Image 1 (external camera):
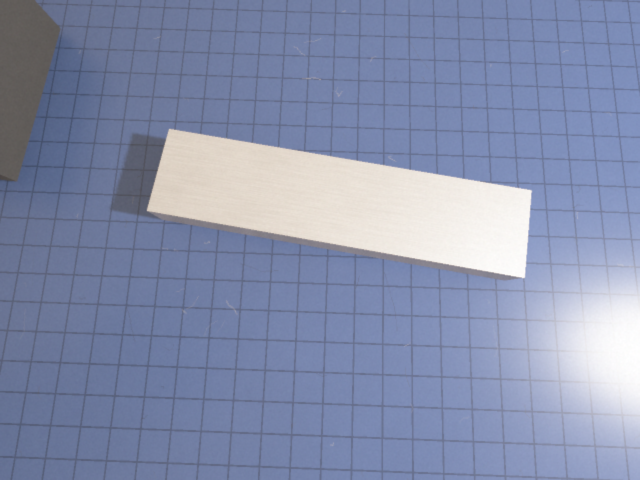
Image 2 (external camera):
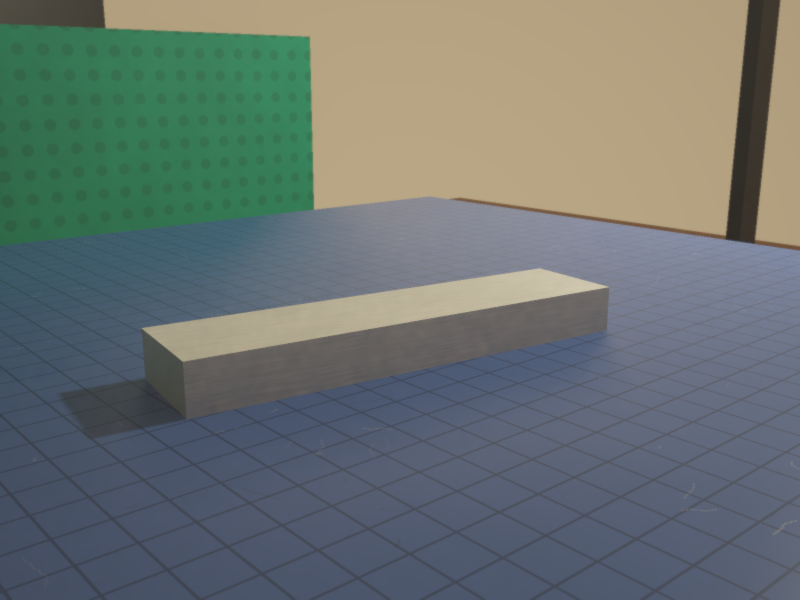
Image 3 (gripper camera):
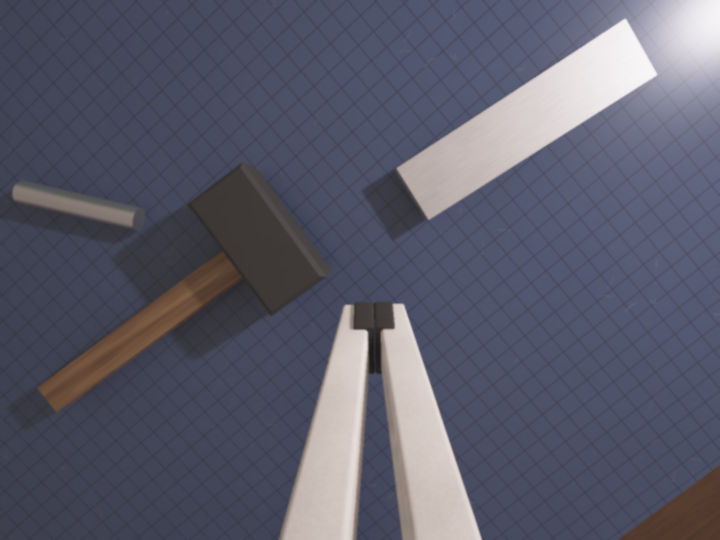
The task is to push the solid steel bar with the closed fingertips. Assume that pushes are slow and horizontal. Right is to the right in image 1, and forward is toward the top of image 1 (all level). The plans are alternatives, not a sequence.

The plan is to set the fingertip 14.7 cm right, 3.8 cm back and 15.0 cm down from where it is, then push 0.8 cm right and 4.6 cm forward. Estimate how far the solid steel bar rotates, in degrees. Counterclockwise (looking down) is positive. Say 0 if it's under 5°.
18

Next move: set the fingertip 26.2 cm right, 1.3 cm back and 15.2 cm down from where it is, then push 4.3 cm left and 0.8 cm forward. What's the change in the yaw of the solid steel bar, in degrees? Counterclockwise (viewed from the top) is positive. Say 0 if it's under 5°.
0

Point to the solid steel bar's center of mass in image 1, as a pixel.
(339, 205)

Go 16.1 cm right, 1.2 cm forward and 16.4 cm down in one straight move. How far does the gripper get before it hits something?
About 19.5 cm

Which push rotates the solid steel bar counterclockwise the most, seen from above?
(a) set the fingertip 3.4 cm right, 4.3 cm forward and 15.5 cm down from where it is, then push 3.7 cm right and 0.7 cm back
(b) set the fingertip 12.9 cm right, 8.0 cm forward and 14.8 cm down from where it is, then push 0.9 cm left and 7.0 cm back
(b)

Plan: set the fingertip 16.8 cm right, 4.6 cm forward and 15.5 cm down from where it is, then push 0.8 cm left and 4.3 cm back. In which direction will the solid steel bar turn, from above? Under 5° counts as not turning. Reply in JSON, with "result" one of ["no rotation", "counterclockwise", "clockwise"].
{"result": "clockwise"}

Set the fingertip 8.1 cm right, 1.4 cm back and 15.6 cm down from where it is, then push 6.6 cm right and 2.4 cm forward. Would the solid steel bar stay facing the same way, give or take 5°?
No.

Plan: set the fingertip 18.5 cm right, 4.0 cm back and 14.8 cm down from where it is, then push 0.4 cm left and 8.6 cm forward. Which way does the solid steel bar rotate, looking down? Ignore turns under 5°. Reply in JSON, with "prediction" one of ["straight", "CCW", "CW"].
{"prediction": "CCW"}

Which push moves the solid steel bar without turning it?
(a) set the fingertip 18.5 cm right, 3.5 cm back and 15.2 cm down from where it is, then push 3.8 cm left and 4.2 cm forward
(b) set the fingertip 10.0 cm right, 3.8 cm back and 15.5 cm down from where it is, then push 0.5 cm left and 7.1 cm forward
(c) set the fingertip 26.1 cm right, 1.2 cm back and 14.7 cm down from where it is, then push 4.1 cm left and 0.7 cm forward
(c)

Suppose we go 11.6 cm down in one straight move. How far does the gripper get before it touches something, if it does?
All the way

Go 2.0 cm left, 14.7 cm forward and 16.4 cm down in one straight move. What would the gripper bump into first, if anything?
The mallet
